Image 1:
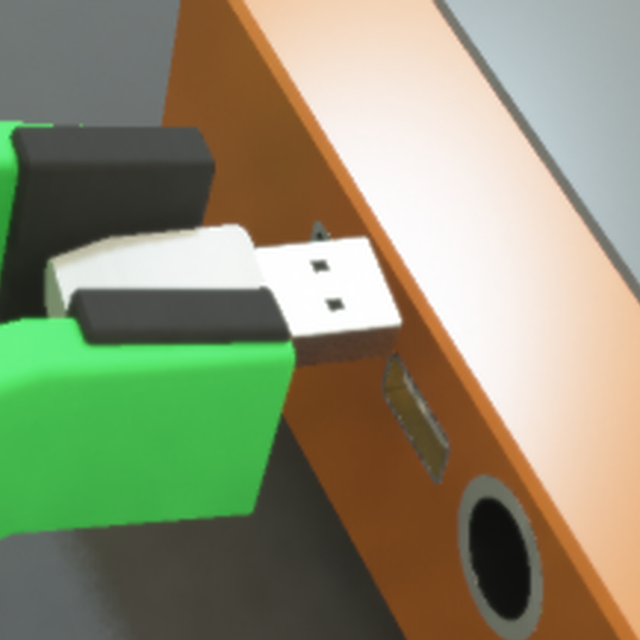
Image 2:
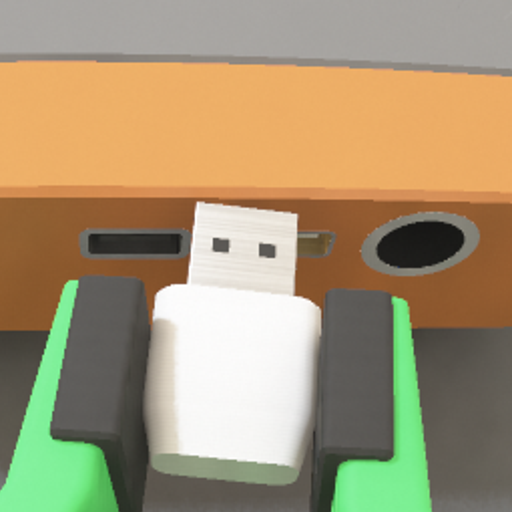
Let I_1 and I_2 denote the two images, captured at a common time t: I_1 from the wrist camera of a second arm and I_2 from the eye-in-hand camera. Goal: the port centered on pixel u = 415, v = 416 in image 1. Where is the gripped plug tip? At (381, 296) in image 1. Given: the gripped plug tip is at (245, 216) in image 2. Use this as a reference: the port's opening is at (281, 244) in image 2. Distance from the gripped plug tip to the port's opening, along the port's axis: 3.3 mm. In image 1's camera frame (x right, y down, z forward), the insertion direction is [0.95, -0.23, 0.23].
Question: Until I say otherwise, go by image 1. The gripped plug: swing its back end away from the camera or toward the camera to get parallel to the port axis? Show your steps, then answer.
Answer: If it were straight, the gripped plug would be seen about 65° from end-on
It's seen about 71° from end-on
Its back end leans 71 - 65 = 6° away from the camera, so its leading end points toward the camera
=> toward

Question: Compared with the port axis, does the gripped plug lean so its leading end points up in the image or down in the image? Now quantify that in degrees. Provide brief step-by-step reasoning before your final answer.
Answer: Leading end at (381, 296)
10 mm back along its center line: (280, 307)
If it were straight, that would be at (285, 316)
The difference has a component of 10.3 px up in the image
At about 10.62 px/mm, that's 10.3 / 10.62 = 1.0 mm
Its back end leans asin(1.0 / 10) = 6° that way, so its leading end points down in the image
=> 6° down

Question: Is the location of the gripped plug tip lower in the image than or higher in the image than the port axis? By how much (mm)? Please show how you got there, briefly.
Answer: Leading end at (381, 296), port at (415, 416)
Gap along the axis ≈ 3.3 mm
Pushed straight in, it lands at (412, 290)
Its miss has a component of 124.7 px up in the image
Scale that way ≈ 10.35 px/mm
Offset = 124.7 / 10.35 = 12.0 mm
=> 12.0 mm higher

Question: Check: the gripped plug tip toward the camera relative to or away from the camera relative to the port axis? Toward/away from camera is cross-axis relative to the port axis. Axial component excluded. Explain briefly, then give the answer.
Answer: Image 1: leading end at (381, 296), port at (415, 416)
Image 2: leading end at (245, 216), port at (281, 244)
Let g be the gap along the axis, d the offset away from image 1's camera, and s the offset downward in image 1
s ≈ -12.1 mm
In image 1 it looks 0.9 mm out along the axis: 0.91 g + 0.42 d + 0.01 s = 0.9
In image 2 it looks -3.8 mm across the axis (right is positive): -0.78 d + 0.62 s = -3.8
Solving: g = 3.3 mm, d = -4.7 mm
=> toward

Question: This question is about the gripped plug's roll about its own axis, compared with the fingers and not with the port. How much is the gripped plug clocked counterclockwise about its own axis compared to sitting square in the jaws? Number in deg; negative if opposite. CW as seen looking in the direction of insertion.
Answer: -7
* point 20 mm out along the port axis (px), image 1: (228, 458)
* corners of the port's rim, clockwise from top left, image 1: (393, 353), (448, 445), (437, 481), (383, 389)
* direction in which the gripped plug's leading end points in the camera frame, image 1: [0.98, -0.13, 0.15]
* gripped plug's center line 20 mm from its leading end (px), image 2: (232, 371)
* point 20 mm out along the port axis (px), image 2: (295, 386)
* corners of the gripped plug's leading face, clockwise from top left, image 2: (196, 200), (298, 212), (293, 232), (193, 221)
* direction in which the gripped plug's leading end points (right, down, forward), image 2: [0.07, -0.87, 0.48]
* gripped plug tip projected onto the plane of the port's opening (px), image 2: (243, 193)
